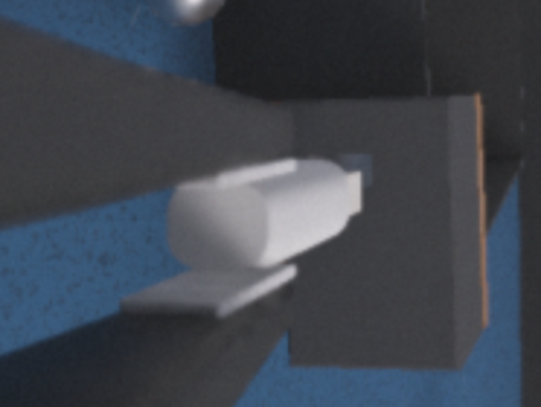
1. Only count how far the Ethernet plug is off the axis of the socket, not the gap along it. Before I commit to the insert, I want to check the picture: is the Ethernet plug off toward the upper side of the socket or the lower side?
It's off toward the lower side in the picture.
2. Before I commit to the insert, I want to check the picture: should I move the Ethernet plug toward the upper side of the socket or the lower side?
Move it toward the upper side in the picture.
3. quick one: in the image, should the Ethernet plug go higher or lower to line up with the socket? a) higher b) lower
a
